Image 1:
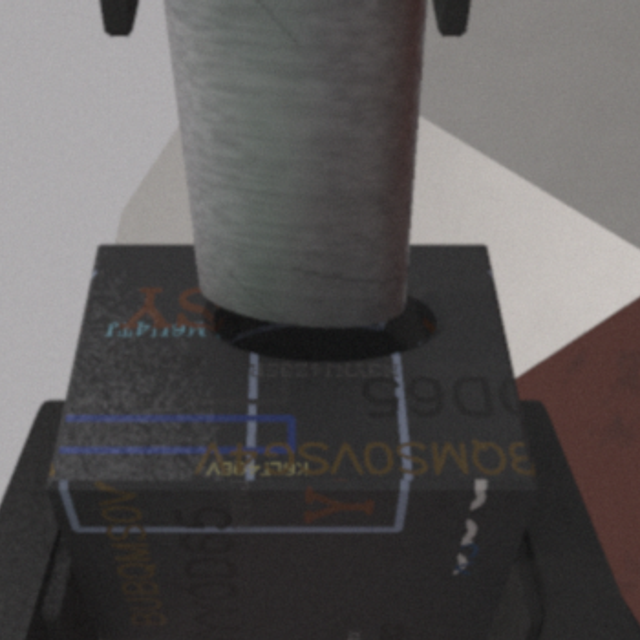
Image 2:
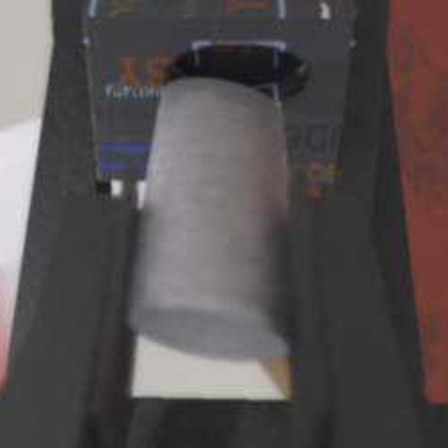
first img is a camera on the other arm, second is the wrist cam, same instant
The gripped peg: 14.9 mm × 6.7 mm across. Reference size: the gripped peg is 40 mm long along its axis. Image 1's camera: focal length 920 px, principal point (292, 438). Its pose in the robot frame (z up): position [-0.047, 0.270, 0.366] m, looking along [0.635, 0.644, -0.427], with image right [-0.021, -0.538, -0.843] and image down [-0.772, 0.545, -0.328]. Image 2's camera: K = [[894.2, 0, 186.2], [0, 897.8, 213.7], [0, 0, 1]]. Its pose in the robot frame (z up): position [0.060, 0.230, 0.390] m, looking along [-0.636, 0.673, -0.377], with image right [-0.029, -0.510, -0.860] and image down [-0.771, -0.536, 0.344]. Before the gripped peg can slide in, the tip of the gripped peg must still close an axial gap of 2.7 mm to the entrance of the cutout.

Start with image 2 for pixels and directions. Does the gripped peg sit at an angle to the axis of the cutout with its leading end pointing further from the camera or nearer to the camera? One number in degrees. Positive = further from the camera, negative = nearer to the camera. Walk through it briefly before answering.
If it were straight, the gripped peg would be seen about 33° from end-on
It's seen about 28° from end-on
Its rear end leans 33 - 28 = 5° nearer to the camera, so its leading end points further from the camera
Final answer: 5
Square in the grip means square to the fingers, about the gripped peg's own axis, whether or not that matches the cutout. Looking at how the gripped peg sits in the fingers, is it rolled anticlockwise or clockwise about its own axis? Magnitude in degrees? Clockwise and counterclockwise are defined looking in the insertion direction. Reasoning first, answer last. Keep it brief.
Across its leading end, its midline runs from (169, 91) to (276, 116)
Square in the fingers, that would run from (168, 102) to (278, 105)
So it's rolled about 13° clockwise
Final answer: clockwise, 13 degrees
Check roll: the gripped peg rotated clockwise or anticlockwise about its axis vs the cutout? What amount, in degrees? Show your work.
Across its leading end, its midline runs from (169, 91) to (276, 116)
Matched to the cutout, that would run from (168, 102) to (278, 105)
So it's rolled about 13° clockwise
Final answer: clockwise, 13 degrees
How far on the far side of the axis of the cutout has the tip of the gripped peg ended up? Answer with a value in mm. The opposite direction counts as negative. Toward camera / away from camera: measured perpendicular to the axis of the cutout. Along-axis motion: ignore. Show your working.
Image 2: leading end at (223, 103), cutout at (238, 79)
Image 1: leading end at (301, 302), cutout at (324, 313)
Let g be the gap along the axis, d the offset away from image 2's camera, and s the offset to the right in image 2
s ≈ -1.9 mm
In image 2 it looks 2.8 mm out along the axis: 0.52 g + 0.86 d + 0.01 s = 2.8
In image 1 it looks 0.8 mm out along the axis: 0.73 g - 0.68 d + 0.05 s = 0.8
Solving: g = 2.7 mm, d = 1.6 mm
Final answer: 1.6
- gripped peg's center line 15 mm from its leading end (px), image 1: (295, 101)
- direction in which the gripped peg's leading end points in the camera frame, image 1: [0.03, 0.69, 0.72]
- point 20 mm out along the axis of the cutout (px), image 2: (240, 181)
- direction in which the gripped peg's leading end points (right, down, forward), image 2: [0.06, -0.58, 0.81]
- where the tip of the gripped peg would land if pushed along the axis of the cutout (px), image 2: (223, 91)
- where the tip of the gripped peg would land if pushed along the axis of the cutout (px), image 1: (300, 329)
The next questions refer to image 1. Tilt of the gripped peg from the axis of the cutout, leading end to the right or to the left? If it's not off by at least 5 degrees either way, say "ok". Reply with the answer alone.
ok
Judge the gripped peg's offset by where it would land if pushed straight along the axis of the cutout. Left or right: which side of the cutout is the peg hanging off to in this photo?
left
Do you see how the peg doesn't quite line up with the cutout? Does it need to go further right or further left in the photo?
It needs to go further right.
